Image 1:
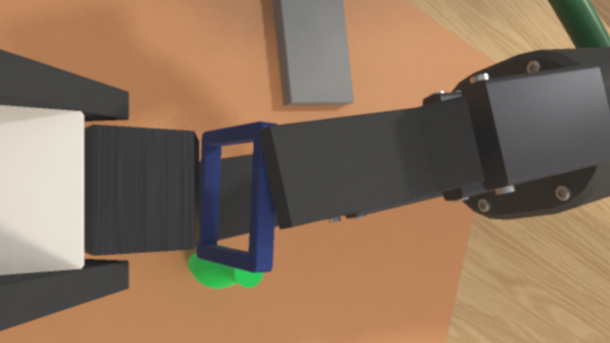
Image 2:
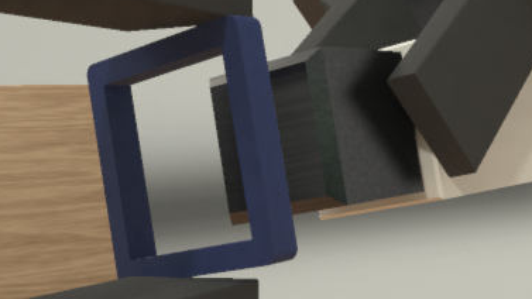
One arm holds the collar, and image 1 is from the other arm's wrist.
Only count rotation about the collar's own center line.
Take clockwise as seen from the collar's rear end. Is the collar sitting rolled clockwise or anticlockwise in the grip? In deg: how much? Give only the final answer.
8° anticlockwise
